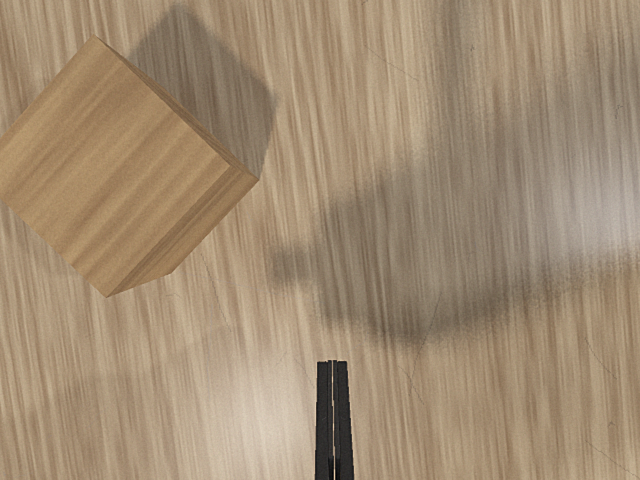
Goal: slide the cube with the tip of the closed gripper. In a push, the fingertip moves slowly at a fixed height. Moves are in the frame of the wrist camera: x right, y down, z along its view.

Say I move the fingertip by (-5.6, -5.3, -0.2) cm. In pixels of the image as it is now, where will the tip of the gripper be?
(157, 216)

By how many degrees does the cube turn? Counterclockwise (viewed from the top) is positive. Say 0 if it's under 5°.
0

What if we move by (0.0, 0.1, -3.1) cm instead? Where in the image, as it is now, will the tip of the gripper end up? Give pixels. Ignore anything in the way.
(336, 421)

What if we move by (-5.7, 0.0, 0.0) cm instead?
(155, 379)
